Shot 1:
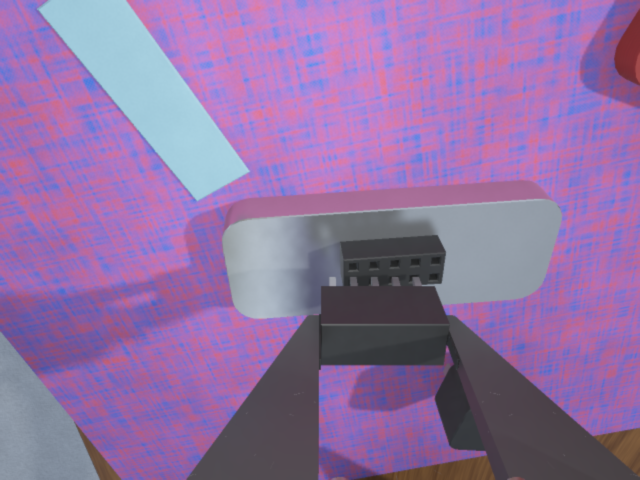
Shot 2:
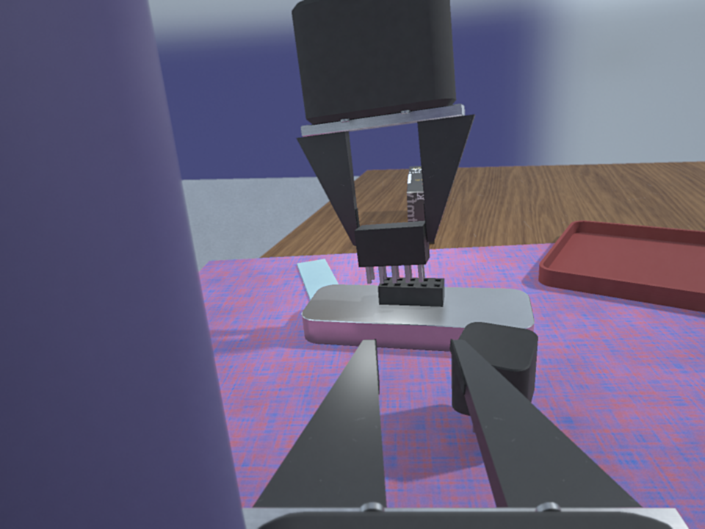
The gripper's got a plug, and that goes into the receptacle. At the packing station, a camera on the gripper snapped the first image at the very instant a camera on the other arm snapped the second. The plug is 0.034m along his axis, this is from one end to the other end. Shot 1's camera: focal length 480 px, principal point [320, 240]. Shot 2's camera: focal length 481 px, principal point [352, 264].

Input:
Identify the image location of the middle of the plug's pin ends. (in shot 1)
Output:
[373, 288]
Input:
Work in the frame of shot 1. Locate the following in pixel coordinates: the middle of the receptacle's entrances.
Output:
[394, 272]
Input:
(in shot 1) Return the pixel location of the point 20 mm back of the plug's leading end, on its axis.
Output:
[379, 319]
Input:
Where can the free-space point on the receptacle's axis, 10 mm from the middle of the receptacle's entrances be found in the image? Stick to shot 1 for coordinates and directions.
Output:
[399, 289]
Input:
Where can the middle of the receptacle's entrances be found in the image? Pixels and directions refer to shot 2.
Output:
[411, 282]
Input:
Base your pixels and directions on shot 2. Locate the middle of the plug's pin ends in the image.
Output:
[396, 280]
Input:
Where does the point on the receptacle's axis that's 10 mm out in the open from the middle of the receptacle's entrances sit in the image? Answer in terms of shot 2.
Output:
[410, 267]
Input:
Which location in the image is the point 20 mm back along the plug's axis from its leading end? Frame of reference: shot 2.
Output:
[393, 248]
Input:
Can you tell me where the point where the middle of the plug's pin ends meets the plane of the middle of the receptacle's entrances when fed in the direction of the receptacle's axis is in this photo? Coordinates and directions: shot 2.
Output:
[396, 285]
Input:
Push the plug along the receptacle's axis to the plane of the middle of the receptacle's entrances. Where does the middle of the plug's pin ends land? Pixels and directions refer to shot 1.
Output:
[372, 283]
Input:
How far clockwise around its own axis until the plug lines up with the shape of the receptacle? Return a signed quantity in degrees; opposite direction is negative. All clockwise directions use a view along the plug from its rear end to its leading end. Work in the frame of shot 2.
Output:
-2
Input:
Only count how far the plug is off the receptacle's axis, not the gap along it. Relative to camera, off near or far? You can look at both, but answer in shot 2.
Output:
Near
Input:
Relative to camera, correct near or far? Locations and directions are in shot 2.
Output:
Far
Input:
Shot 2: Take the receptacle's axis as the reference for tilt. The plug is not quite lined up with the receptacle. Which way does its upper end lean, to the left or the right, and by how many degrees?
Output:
To the left, 3°
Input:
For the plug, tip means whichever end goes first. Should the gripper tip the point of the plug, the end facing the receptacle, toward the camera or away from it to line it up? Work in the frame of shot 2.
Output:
Away from it
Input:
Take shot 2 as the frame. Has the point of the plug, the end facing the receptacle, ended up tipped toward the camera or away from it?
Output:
Toward the camera
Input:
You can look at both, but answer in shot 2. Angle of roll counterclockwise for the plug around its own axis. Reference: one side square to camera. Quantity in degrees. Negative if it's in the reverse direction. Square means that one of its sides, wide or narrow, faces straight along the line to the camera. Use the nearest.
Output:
-13
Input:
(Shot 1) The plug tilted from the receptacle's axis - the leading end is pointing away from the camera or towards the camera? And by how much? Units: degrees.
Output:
8° away
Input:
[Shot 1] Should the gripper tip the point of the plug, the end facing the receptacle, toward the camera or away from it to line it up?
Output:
Toward the camera
